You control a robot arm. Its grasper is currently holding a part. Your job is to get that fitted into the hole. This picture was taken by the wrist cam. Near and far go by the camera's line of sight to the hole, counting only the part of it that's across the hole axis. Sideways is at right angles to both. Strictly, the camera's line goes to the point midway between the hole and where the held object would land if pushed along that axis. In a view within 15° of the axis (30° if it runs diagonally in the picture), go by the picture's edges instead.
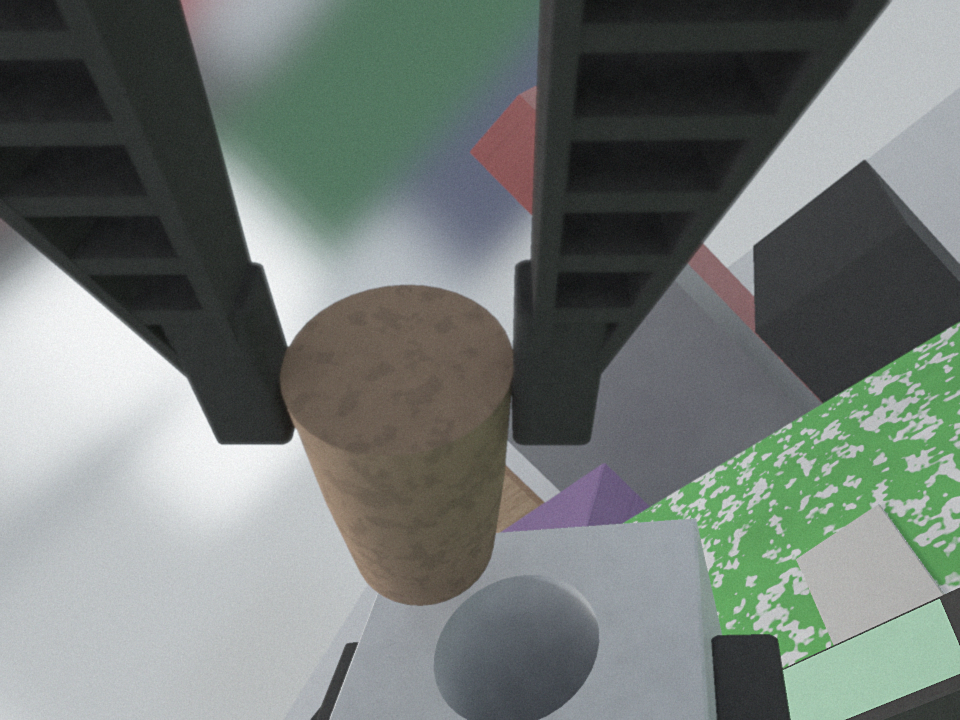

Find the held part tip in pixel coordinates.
[424, 537]

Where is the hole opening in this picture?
[514, 643]

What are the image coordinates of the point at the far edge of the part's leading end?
[403, 482]

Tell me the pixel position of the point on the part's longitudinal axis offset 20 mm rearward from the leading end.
[414, 470]

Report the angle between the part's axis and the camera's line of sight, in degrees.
29.6

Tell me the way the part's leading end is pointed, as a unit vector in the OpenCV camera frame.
[0.02, 0.68, 0.73]

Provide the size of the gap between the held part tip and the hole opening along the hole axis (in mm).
13.9

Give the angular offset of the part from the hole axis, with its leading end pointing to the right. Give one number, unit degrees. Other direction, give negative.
-9.6

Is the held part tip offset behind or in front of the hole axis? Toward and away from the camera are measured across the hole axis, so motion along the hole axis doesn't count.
behind

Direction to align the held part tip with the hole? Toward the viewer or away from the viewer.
toward

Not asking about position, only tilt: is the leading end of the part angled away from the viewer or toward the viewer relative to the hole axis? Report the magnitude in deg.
20.8° away

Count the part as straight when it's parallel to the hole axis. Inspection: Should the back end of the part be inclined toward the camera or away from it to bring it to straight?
The back end should be inclined 20.8° away from the camera.

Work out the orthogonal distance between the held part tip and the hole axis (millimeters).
17.7
